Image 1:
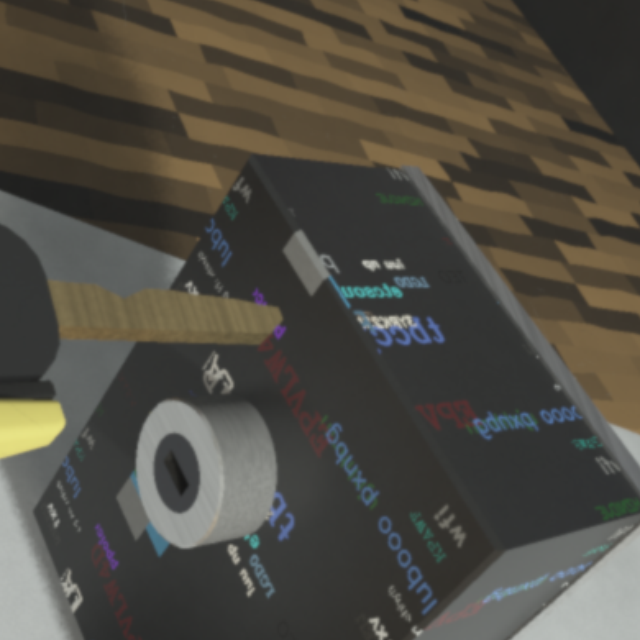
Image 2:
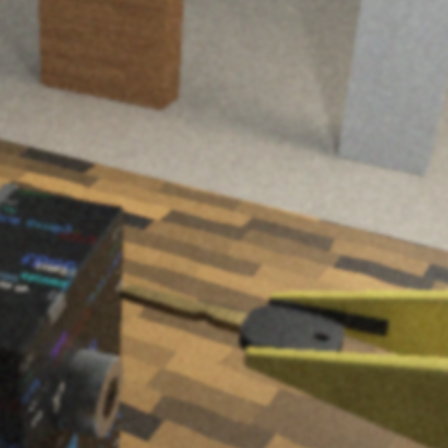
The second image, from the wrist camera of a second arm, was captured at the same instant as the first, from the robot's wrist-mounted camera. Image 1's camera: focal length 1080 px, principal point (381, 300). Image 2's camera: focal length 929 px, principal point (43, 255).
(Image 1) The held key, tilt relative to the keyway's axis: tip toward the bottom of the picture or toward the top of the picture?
down
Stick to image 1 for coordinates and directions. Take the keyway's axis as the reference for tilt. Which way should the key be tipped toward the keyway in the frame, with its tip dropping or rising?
rising
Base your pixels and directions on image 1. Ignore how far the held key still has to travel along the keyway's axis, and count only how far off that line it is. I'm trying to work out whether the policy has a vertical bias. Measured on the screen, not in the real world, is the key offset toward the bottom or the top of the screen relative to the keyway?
Top
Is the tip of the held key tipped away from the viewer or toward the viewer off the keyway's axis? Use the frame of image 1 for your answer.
toward
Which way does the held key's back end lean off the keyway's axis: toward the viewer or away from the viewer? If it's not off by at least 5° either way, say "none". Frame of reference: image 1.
none
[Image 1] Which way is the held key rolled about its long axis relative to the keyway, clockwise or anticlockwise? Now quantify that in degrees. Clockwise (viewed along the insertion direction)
9° clockwise
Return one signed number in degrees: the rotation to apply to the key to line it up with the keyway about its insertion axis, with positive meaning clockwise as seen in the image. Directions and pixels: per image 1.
-9
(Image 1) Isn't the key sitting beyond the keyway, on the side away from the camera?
No
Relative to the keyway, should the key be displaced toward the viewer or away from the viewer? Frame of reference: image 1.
Away from the viewer
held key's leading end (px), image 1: (275, 319)
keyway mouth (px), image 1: (176, 472)
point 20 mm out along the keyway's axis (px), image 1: (61, 489)
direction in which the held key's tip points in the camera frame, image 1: [0.74, 0.05, 0.67]
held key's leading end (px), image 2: (120, 292)
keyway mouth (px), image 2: (110, 397)
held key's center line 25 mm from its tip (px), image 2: (210, 315)
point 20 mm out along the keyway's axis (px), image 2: (178, 414)
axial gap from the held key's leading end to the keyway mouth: 2.3 mm
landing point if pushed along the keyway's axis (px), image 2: (112, 290)
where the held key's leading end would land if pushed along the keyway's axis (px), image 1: (287, 318)
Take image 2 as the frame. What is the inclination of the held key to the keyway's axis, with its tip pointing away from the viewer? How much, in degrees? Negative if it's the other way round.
3
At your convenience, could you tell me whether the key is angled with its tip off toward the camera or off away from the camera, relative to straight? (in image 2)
Away
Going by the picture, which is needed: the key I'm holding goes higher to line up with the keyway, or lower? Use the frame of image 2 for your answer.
lower
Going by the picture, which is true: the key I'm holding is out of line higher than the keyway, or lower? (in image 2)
higher
